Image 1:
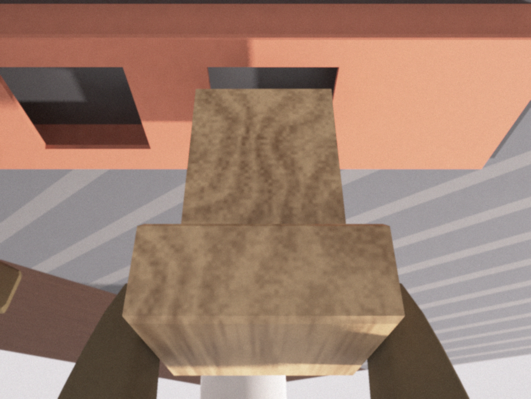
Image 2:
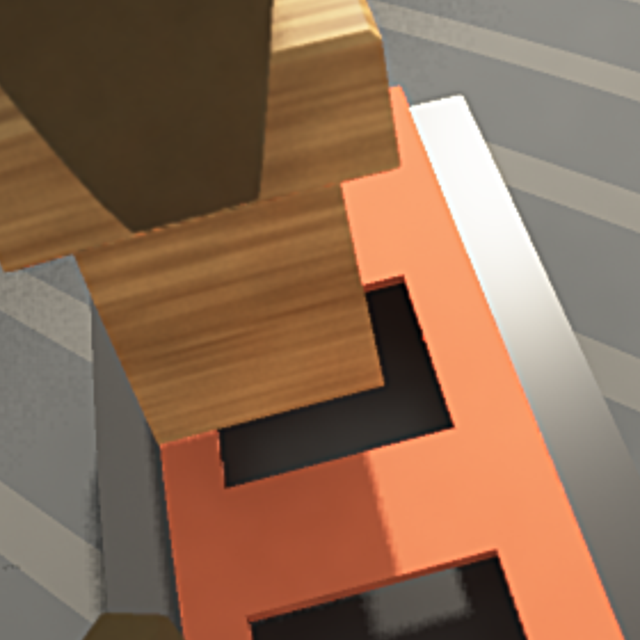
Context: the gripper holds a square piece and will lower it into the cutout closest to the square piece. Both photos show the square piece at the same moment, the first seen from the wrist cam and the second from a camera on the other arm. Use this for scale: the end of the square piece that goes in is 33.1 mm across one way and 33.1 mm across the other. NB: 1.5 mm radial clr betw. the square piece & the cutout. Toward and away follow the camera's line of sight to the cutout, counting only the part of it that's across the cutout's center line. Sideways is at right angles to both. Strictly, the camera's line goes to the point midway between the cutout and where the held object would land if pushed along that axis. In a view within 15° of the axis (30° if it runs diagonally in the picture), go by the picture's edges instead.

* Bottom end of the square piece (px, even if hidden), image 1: (263,130)
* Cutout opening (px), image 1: (271,112)
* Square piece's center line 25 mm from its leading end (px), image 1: (263,209)
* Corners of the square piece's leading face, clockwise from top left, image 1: (199,88), (327,88), (314,164), (212,164)
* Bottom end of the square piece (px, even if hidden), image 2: (256,338)
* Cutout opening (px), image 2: (319,374)
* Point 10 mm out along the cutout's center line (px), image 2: (307,330)
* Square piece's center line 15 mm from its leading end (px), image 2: (233,265)
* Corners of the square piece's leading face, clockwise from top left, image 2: (150,296), (339,247), (378,386), (164,442)
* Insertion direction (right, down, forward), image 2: [0.05, 0.64, 0.76]
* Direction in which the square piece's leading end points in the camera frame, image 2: [0.05, 0.64, 0.76]
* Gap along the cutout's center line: 14 mm
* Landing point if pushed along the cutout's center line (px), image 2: (275,397)
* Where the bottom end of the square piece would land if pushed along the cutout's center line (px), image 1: (263,94)
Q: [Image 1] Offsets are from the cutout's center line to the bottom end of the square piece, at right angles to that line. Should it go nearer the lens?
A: No
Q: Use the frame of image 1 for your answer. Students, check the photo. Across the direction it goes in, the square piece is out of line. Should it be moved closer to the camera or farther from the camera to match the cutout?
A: Farther
